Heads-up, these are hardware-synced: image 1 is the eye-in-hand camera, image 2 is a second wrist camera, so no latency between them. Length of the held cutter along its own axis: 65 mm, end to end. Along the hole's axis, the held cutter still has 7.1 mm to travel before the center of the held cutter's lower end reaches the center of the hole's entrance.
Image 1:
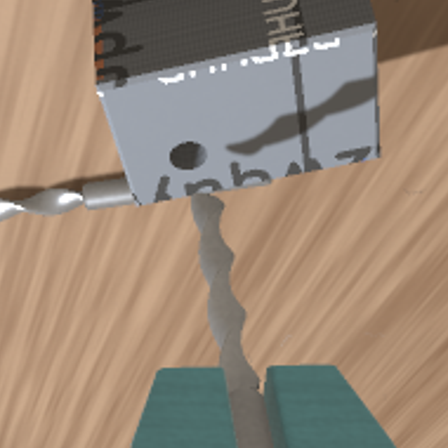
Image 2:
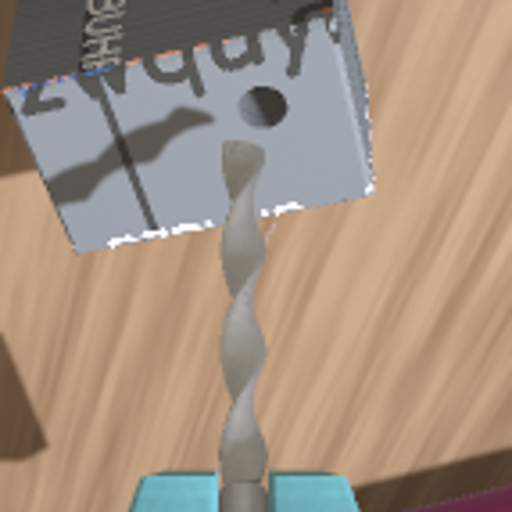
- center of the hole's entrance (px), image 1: [188, 156]
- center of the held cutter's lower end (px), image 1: [206, 200]
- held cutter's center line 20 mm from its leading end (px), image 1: [224, 300]
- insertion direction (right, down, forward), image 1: [-0.04, -0.83, 0.56]
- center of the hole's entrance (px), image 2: [262, 107]
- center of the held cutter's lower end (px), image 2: [243, 148]
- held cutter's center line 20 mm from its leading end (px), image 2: [243, 330]
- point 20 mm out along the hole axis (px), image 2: [262, 247]
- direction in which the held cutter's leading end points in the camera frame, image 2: [0.00, -0.92, 0.40]
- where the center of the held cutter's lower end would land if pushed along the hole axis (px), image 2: [244, 101]
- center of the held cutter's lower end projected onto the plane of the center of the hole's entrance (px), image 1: [202, 159]
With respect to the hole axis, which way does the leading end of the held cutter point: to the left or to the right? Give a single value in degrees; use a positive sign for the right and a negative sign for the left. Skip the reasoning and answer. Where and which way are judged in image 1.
-1.6
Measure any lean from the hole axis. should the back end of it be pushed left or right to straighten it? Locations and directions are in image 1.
left
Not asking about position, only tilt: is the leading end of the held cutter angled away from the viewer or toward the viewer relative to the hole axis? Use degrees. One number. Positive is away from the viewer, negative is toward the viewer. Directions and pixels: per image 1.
13.0
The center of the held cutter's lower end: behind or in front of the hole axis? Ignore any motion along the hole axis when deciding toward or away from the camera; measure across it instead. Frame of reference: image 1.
behind
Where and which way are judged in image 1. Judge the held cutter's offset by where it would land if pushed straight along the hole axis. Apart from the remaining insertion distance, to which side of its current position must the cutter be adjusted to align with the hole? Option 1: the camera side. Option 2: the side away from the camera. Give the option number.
1
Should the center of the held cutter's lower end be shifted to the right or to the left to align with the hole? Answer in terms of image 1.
left
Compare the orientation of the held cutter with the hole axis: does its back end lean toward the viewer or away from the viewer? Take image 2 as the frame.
away
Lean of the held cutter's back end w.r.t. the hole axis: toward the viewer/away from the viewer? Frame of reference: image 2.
away
